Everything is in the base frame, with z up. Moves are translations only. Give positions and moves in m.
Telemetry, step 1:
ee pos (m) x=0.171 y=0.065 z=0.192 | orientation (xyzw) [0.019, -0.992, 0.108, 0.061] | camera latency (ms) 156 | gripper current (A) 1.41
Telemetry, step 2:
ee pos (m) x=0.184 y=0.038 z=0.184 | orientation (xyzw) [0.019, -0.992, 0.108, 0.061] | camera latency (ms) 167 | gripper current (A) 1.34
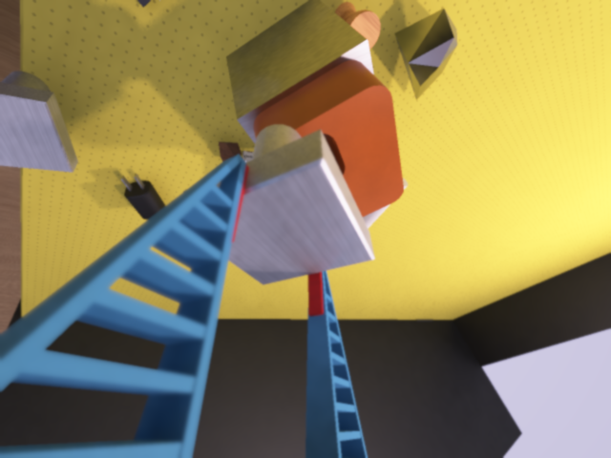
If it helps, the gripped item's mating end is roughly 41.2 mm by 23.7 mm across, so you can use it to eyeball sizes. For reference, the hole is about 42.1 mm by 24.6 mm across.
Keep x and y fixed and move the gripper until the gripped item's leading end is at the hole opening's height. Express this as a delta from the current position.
x=0.000 y=0.000 z=-0.009

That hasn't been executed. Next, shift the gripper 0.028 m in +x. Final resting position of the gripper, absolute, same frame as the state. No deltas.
x=0.212 y=0.038 z=0.184
